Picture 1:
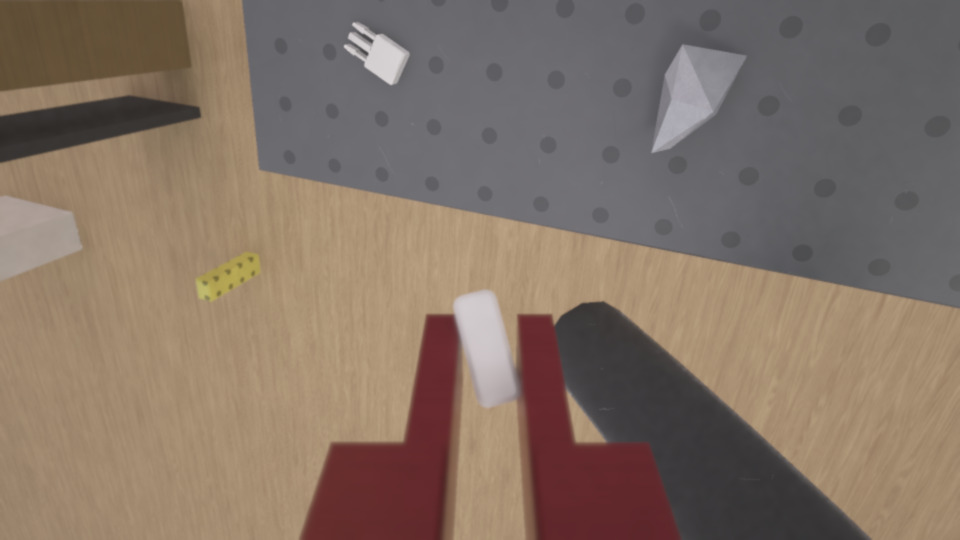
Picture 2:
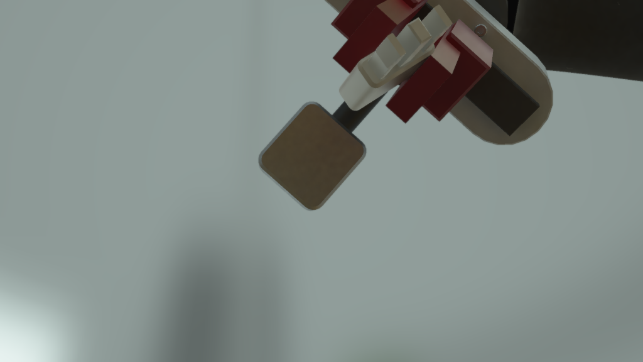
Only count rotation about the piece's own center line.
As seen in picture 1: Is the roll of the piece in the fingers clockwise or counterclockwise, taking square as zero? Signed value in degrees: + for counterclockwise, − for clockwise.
15
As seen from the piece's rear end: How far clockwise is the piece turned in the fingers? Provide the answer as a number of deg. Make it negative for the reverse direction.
-15
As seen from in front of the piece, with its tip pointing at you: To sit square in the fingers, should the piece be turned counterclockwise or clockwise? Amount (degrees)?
Counterclockwise, 15°
